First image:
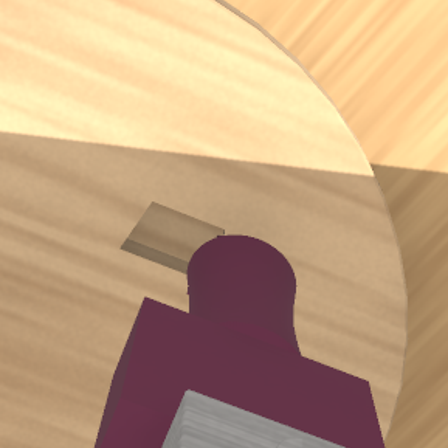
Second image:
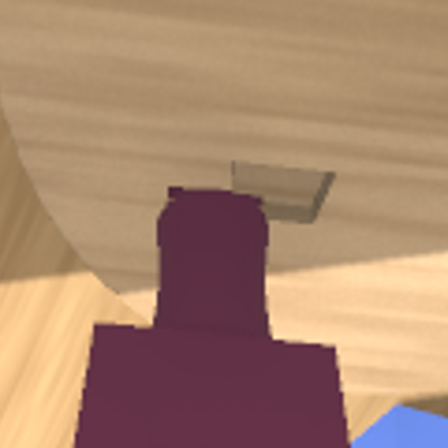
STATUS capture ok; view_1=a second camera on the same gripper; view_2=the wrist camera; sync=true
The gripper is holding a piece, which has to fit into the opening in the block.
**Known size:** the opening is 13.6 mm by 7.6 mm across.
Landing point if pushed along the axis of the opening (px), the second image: (213, 196)
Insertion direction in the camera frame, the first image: [0.01, -0.38, 0.93]
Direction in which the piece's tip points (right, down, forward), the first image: [0.01, -0.37, 0.93]
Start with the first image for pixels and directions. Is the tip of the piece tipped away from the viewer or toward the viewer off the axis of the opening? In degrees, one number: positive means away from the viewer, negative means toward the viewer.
0
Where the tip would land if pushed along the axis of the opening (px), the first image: (241, 256)
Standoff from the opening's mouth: 5 mm
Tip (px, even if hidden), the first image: (241, 267)
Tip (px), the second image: (213, 212)
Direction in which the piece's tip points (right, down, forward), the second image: [0.00, -0.57, 0.82]
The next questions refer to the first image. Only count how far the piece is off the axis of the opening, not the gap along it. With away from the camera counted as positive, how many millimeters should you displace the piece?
-1 mm
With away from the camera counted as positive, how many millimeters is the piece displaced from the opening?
1 mm
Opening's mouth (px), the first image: (178, 241)
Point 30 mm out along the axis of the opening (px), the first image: (162, 325)
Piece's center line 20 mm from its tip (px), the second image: (211, 294)
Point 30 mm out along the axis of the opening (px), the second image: (291, 317)
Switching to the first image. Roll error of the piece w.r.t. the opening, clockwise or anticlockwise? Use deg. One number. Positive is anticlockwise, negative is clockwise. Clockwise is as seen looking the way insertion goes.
0
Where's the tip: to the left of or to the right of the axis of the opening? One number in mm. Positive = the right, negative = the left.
8
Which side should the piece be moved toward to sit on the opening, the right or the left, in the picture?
left
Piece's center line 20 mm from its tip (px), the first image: (241, 324)
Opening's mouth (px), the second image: (279, 194)
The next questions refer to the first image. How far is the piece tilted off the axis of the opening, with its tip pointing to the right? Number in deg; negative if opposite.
0
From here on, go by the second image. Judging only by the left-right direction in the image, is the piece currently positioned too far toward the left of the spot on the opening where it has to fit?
Yes
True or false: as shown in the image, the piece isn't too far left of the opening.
False
